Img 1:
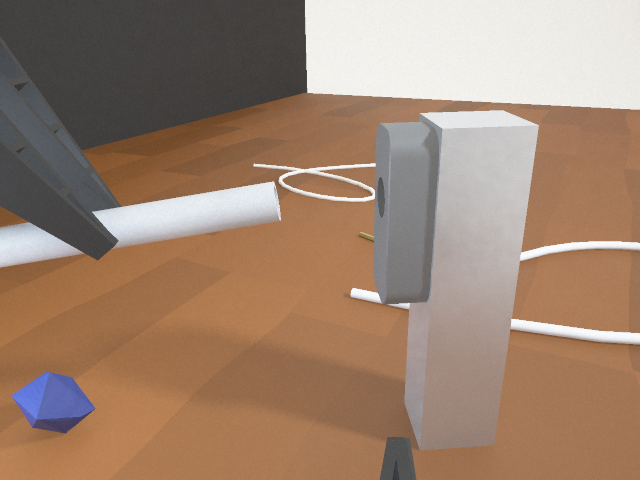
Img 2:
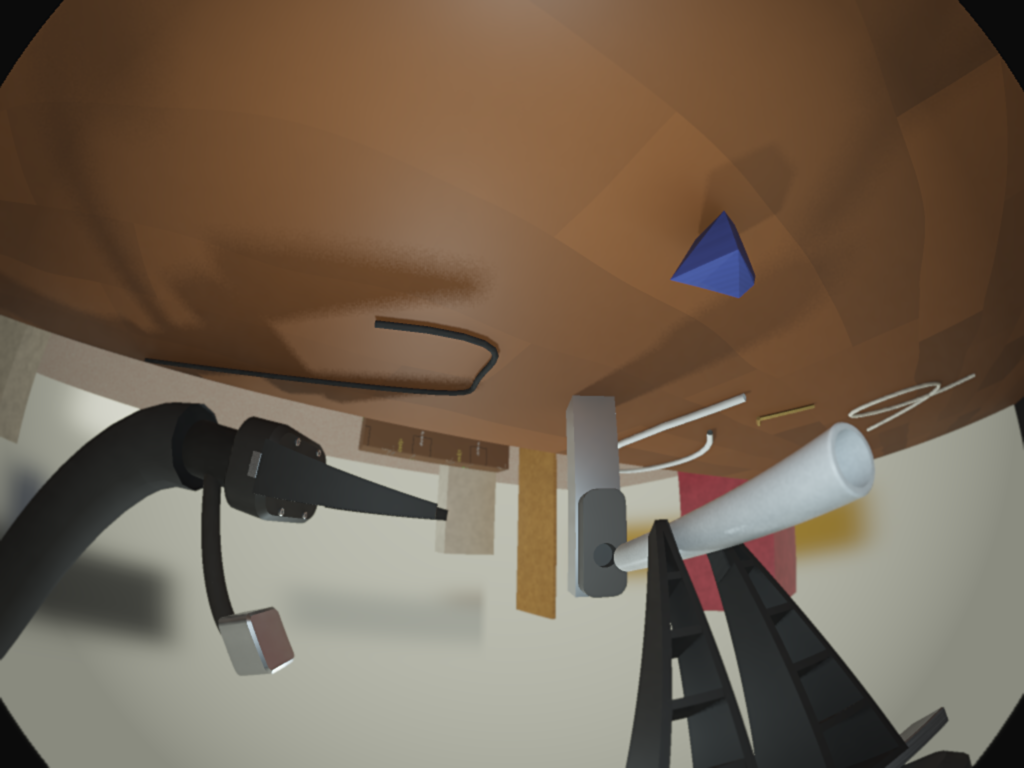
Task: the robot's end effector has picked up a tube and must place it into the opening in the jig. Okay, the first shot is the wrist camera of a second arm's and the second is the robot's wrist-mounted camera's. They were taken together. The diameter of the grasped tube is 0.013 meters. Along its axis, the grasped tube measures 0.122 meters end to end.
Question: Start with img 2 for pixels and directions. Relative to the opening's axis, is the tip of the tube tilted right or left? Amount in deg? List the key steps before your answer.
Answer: Tip at (627, 556)
50 mm back along its center line: (677, 540)
If it were straight, that would be at (675, 561)
The difference has a component of 3.3 px right
At about 2.82 px/mm, that's 3.3 / 2.82 = 1.2 mm
Its rear end leans asin(1.2 / 50) = 1° that way, so its tip points left
Answer: 1 degree left

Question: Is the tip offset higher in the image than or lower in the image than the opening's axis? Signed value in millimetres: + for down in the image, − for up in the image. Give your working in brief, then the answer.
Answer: Tip at (627, 556), opening at (605, 555)
Gap along the axis ≈ 33.8 mm
Pushed straight in, it lands at (608, 554)
Its miss has a component of 0.6 px up in the image
Scale that way ≈ 1.85 px/mm
Offset = 0.6 / 1.85 = 0.3 mm
Answer: -0.3

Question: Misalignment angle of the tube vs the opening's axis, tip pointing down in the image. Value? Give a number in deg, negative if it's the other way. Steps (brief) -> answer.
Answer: Tip at (627, 556)
50 mm back along its center line: (677, 540)
If it were straight, that would be at (675, 561)
The difference has a component of 20.9 px up in the image
At about 3.08 px/mm, that's 20.9 / 3.08 = 6.8 mm
Its rear end leans asin(6.8 / 50) = 8° that way, so its tip points down in the image
Answer: 8
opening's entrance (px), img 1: (381, 197)
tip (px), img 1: (277, 201)
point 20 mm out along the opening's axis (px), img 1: (319, 200)
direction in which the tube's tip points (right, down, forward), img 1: [0.99, -0.16, -0.01]
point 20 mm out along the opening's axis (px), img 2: (616, 556)
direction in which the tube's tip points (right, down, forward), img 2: [-0.03, 0.51, 0.86]
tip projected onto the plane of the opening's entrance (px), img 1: (380, 197)

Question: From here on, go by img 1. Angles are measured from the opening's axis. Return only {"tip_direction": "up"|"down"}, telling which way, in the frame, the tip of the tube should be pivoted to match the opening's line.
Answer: {"tip_direction": "down"}
